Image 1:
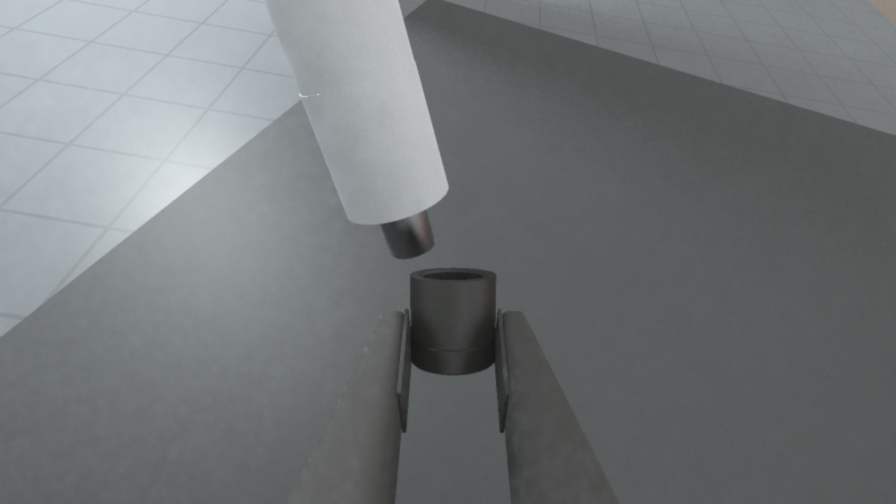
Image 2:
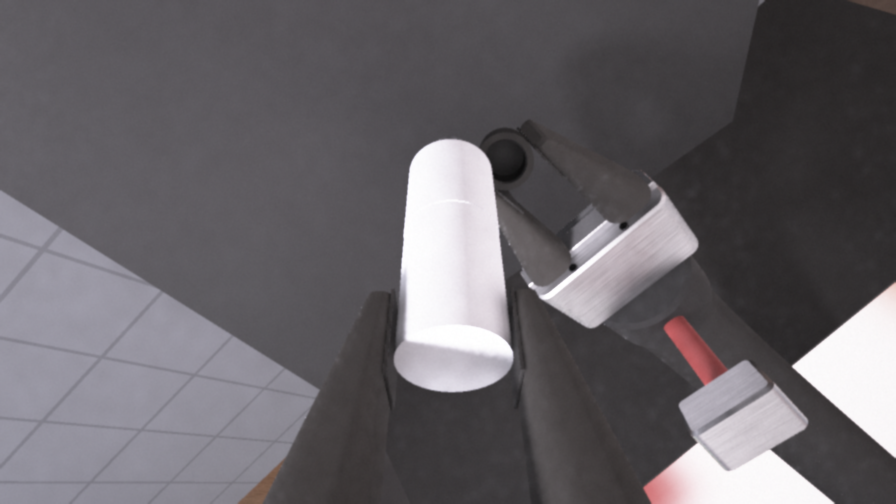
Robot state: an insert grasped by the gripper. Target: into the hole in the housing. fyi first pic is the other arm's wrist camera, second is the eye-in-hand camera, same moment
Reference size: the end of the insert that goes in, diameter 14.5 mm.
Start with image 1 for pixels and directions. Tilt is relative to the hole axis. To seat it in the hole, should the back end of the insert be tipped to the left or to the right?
right
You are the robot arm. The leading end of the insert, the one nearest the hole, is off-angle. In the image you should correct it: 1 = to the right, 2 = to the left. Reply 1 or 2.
2
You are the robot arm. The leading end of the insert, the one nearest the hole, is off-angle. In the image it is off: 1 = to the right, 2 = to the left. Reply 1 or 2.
1
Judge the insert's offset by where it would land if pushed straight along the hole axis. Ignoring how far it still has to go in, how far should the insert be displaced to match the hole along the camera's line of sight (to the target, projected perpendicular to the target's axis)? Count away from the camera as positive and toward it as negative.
-19 mm
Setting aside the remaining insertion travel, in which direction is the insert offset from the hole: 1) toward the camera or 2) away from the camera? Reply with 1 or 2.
2
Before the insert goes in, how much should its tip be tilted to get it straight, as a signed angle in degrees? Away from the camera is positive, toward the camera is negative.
-21°
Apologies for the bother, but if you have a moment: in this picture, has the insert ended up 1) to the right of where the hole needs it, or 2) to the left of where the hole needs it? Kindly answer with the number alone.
2
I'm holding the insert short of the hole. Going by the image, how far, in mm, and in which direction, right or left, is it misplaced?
11 mm, left
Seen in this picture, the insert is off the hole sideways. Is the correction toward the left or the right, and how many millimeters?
Toward the right, 11 mm
